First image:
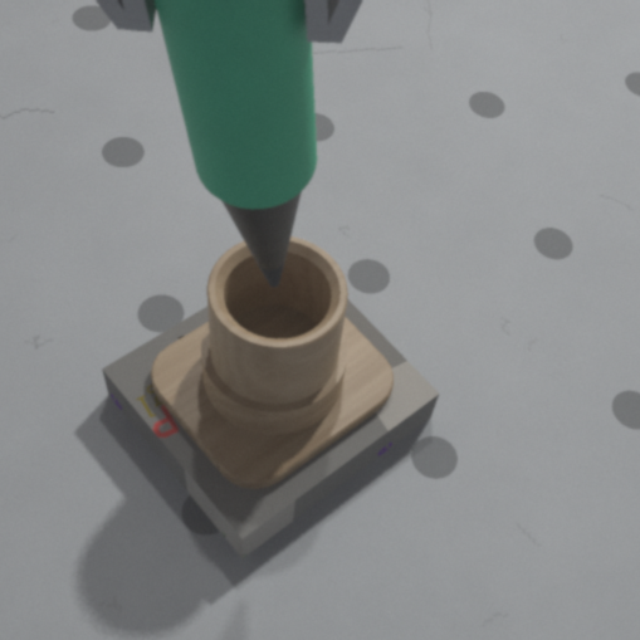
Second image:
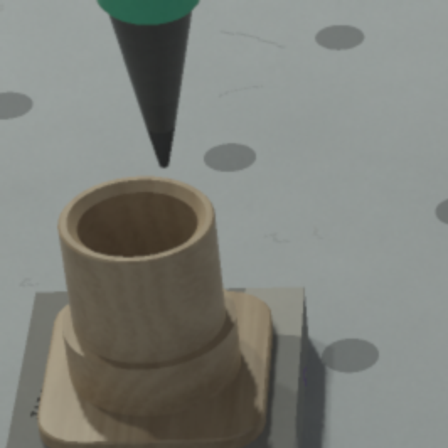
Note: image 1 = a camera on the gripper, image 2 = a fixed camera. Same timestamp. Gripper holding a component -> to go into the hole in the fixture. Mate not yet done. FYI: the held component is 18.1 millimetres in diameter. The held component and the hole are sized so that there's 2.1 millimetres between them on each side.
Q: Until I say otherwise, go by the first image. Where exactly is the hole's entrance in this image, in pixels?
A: (278, 289)

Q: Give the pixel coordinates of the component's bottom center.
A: (274, 283)

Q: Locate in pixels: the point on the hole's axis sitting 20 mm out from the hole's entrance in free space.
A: (281, 228)

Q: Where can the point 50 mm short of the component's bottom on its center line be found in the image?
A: (250, 113)

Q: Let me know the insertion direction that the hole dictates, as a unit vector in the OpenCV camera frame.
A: [-0.15, 0.51, 0.85]

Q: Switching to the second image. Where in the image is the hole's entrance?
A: (136, 217)

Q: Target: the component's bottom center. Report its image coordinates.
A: (164, 164)

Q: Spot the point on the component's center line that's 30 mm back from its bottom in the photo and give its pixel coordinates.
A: (152, 35)

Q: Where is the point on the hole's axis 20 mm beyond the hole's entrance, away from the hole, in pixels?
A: (124, 126)

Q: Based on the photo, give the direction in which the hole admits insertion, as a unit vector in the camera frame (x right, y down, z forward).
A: [-0.05, 0.76, 0.64]

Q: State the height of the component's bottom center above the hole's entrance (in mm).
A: 16.4 mm

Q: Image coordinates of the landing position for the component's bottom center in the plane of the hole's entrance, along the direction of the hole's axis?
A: (173, 239)

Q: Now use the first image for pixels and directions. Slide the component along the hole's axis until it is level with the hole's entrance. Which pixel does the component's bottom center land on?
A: (272, 330)

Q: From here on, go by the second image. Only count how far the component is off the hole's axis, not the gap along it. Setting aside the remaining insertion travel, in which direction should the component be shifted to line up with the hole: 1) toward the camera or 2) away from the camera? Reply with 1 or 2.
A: 2

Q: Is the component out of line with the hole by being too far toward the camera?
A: Yes

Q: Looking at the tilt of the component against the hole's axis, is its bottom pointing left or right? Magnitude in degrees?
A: Left, 1°

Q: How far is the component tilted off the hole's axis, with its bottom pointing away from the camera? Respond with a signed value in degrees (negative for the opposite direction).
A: 9

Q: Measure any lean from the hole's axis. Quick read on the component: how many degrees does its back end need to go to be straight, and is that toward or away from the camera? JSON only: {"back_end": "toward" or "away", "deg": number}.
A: {"back_end": "away", "deg": 9}

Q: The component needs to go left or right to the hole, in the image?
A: Left

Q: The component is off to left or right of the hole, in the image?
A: Right

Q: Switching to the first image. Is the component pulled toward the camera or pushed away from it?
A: pulled
